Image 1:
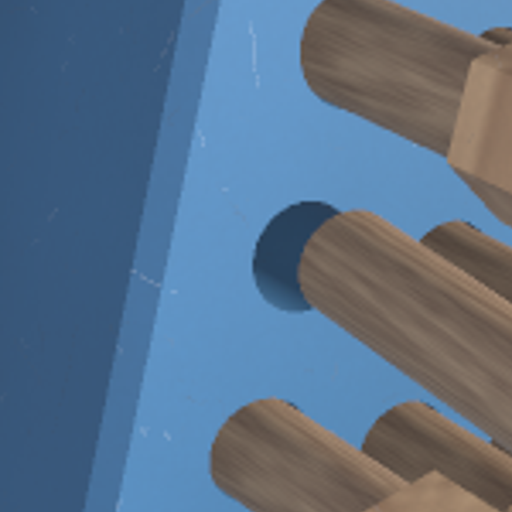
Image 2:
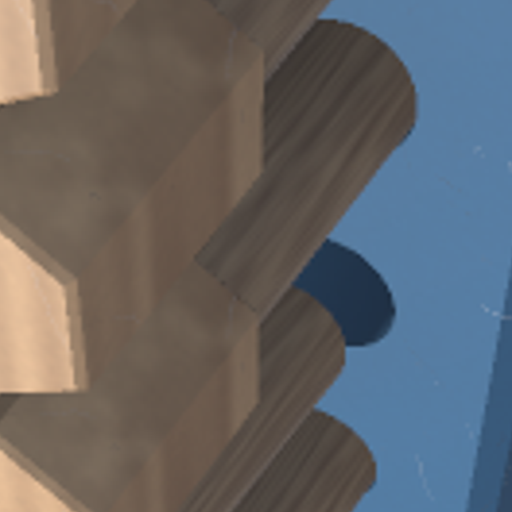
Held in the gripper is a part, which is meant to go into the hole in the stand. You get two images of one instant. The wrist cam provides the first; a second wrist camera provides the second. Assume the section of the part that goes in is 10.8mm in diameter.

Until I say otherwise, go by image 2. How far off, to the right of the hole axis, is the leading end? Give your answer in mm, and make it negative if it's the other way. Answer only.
-0.8

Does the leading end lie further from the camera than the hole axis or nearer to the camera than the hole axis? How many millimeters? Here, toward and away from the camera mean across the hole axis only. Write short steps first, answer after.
Image 2: leading end at (286, 335), hole at (331, 292)
Image 1: leading end at (348, 263), hole at (304, 257)
Let g be the gap along the axis, d the offset away from image 2's camera, and s the offset to the right in image 2
s ≈ -0.8 mm
In image 2 it looks 4.7 mm out along the axis: 0.79 g + 0.62 d = 4.7
In image 1 it looks -1.6 mm across the axis (down is positive): -1.0 d - 0.06 s = -1.6
Solving: g = 4.7 mm, d = 1.6 mm
Final answer: Further, 1.6 mm

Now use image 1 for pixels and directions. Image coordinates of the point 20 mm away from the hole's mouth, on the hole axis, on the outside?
(433, 330)

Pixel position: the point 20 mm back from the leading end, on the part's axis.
(477, 352)

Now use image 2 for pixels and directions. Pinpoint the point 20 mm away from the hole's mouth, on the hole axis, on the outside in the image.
(201, 464)

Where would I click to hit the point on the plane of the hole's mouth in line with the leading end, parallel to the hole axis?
(315, 297)

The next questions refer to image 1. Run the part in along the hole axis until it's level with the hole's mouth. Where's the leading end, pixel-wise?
(319, 247)

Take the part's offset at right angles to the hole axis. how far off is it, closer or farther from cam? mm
farther, 1.0 mm

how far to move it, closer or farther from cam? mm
closer, 1.0 mm
